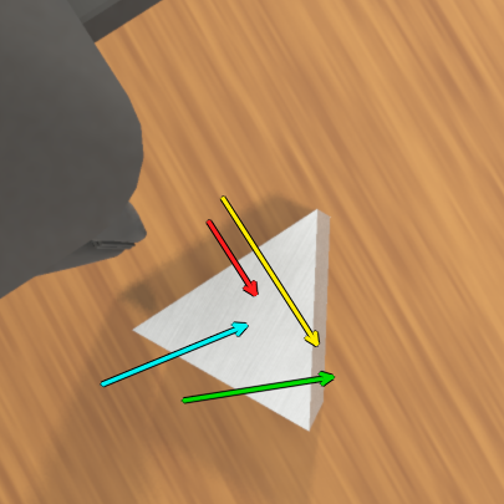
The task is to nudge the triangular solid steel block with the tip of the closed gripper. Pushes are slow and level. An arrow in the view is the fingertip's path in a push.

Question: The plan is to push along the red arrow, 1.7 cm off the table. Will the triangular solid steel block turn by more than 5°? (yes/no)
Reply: no
